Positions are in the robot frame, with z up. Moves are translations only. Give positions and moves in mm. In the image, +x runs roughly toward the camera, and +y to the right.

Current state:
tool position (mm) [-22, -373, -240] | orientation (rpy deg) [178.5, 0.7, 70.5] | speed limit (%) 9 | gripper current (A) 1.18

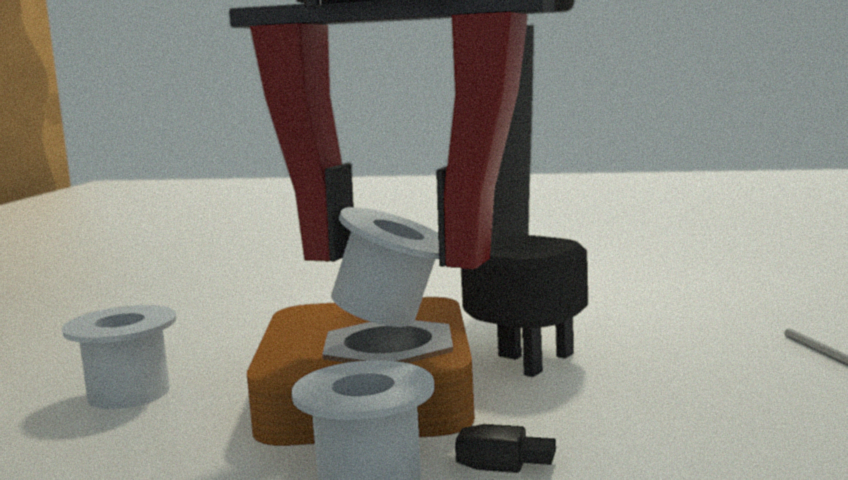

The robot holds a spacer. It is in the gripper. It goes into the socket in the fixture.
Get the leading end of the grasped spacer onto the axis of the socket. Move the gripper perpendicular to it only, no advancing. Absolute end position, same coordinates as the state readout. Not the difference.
[-25, -369, -240]
